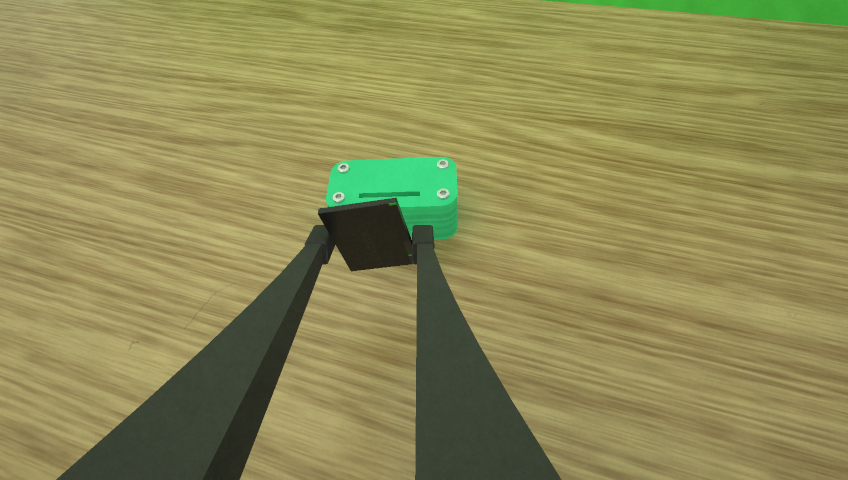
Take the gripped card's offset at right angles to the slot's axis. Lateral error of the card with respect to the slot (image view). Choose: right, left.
Left

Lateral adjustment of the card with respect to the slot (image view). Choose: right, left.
Right

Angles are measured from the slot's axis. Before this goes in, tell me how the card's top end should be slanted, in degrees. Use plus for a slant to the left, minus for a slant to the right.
-7°

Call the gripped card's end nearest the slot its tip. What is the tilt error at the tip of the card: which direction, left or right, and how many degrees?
Right, 7°

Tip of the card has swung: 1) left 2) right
2

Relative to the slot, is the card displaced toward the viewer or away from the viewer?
Toward the viewer

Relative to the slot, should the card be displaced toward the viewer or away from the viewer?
Away from the viewer
